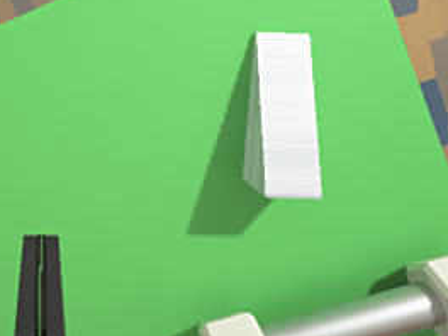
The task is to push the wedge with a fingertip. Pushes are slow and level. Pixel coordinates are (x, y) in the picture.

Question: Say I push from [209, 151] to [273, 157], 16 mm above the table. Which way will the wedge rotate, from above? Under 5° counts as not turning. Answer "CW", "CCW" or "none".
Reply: CCW
